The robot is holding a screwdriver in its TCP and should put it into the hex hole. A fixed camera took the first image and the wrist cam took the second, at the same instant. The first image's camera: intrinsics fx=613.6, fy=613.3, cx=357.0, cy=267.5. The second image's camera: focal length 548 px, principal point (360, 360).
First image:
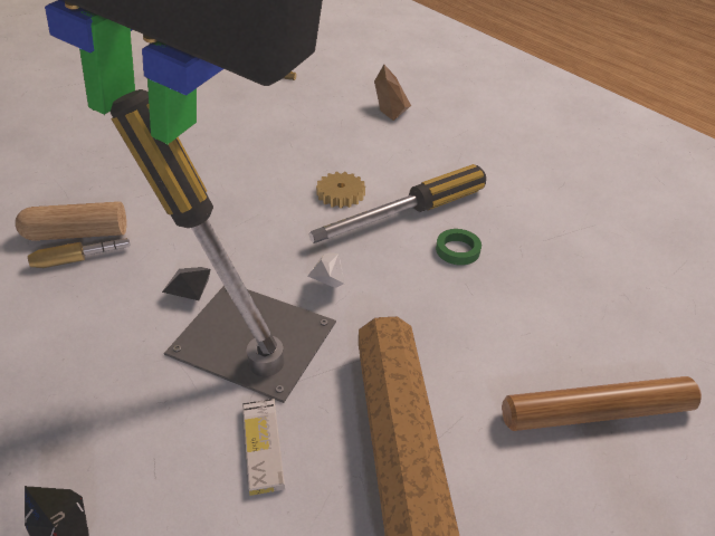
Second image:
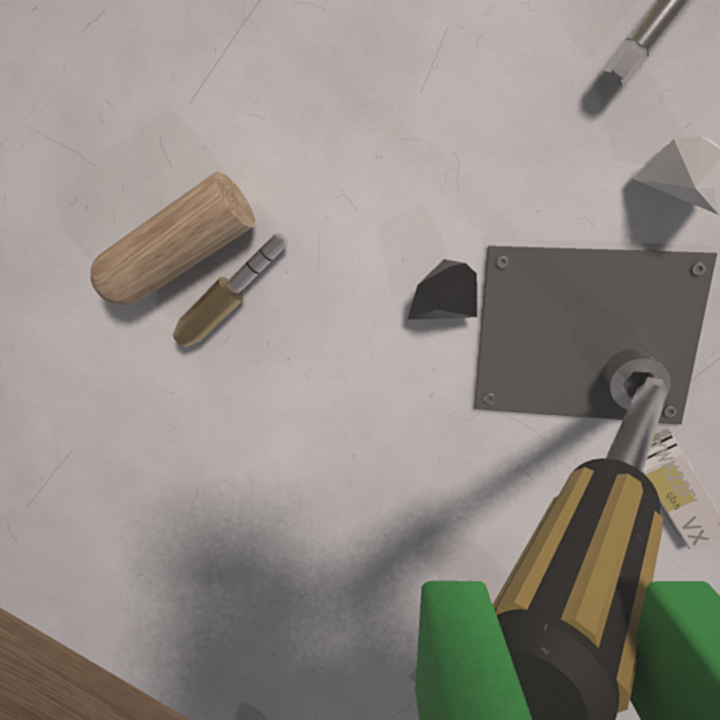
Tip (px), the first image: (270, 349)
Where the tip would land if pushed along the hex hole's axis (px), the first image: (270, 351)

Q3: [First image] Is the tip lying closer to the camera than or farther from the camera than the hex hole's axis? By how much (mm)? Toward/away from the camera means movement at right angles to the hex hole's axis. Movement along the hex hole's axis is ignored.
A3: 2.4 mm closer
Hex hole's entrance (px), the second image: (640, 385)
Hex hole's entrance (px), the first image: (264, 348)
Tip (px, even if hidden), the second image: (653, 388)
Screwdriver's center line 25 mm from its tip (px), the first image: (250, 314)

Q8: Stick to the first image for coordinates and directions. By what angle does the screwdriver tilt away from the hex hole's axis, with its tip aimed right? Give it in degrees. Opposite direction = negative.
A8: 19
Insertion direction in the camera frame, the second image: [0.16, -0.29, 0.94]
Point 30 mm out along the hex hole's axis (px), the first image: (260, 310)

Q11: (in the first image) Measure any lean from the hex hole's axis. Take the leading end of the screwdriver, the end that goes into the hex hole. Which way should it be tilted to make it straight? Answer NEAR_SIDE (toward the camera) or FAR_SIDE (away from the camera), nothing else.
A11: FAR_SIDE

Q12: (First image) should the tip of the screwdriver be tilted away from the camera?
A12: yes
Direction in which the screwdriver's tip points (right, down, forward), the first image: [0.34, 0.79, 0.50]
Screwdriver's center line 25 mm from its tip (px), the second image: (644, 410)
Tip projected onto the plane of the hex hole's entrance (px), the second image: (651, 386)
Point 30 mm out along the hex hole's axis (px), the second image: (671, 418)

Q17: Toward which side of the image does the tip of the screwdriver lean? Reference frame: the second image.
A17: Right

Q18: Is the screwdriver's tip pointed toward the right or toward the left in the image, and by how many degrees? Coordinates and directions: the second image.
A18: Toward the right, 23°
